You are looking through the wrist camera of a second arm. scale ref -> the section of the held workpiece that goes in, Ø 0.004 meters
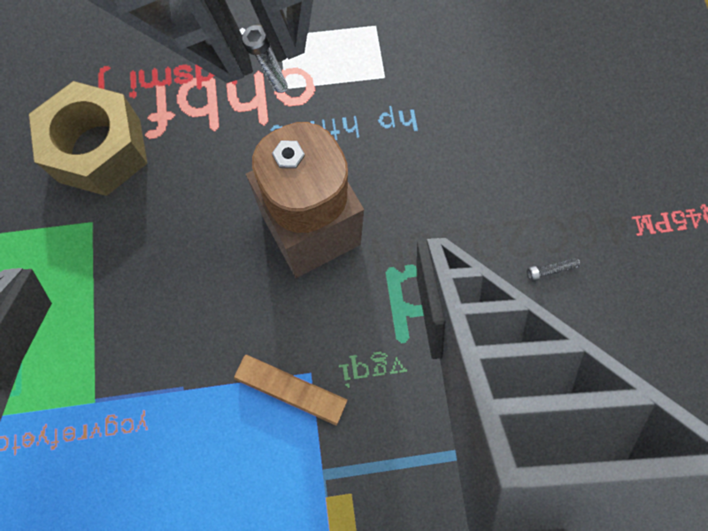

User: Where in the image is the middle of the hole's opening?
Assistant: (288, 153)
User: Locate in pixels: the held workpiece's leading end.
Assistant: (281, 87)
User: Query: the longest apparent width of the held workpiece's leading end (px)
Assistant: 15
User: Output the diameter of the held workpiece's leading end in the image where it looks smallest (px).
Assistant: 13
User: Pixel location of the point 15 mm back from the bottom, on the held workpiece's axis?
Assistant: (262, 52)
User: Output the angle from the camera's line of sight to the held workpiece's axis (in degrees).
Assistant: 36
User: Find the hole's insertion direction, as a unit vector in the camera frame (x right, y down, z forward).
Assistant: [-0.02, 0.27, 0.96]
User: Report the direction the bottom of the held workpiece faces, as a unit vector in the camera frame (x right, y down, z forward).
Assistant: [0.17, 0.24, 0.96]
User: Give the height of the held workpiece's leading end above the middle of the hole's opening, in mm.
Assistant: 34.6
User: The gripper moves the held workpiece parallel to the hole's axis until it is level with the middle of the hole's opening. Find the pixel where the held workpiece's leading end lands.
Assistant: (292, 149)
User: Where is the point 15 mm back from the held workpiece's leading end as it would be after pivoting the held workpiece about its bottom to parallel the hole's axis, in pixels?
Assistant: (274, 50)
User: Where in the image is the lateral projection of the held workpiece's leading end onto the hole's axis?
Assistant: (275, 91)
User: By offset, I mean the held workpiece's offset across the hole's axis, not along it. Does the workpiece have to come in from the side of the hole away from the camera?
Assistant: Yes
